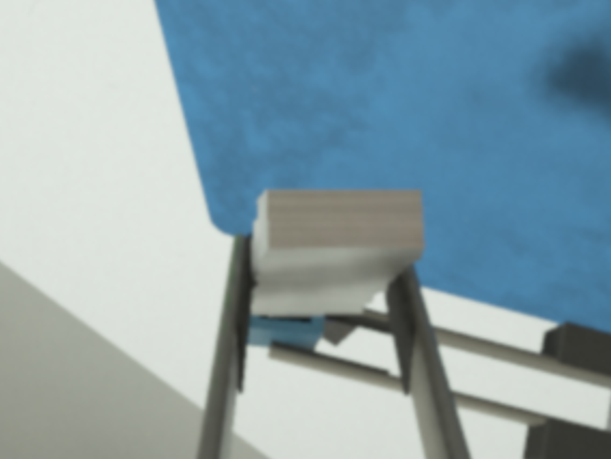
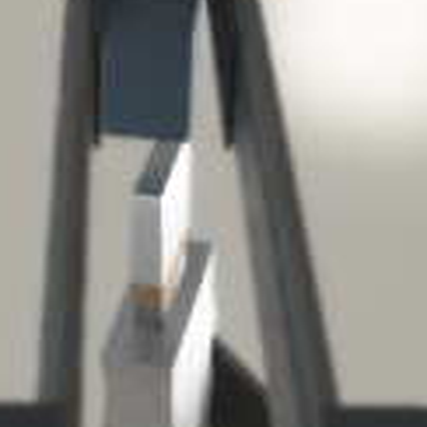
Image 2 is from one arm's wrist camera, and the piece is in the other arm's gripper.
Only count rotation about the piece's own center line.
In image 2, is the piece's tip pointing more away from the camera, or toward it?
toward
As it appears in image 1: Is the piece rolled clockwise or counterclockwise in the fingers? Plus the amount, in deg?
counterclockwise, 2°
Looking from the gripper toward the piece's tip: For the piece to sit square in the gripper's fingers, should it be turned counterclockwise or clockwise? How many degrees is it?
clockwise, 2°
